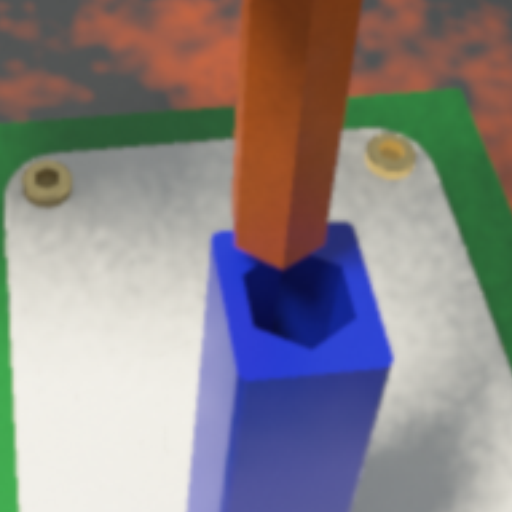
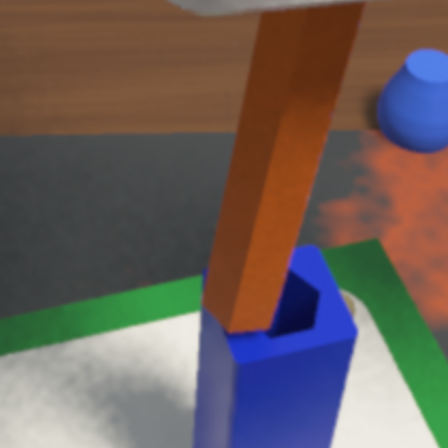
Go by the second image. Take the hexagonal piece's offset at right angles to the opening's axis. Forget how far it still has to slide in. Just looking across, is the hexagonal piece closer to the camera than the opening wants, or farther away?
closer
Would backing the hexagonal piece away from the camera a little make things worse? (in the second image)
No
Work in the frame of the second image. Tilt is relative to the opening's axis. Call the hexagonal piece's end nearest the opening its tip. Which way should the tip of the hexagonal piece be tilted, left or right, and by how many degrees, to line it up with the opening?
Right, 5.0 degrees
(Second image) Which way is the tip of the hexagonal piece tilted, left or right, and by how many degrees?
Left, 5.0 degrees
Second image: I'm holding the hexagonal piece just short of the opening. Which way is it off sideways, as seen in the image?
Left.
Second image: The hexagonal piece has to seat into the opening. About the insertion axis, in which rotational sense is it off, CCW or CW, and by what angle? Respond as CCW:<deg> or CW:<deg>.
CW:5.7
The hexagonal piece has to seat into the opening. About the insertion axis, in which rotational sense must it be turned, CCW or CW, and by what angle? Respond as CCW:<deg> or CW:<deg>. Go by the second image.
CCW:5.7
